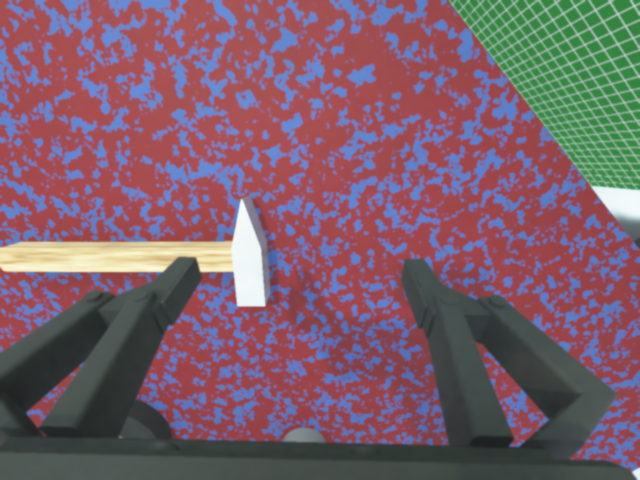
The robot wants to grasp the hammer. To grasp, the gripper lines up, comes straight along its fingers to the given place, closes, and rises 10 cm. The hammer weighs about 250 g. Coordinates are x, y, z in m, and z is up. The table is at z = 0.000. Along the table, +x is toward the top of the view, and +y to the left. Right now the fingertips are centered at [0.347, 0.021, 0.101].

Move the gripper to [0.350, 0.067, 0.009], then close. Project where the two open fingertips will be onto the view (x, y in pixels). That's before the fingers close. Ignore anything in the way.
[193, 215] and [305, 216]

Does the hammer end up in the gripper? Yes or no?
Yes

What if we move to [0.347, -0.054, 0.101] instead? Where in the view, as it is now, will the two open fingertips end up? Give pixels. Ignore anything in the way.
[382, 269] and [590, 271]

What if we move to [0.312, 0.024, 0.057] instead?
[236, 294] and [373, 295]

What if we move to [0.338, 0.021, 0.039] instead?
[245, 243] and [374, 244]

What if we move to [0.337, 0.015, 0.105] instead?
[212, 293] and [418, 296]
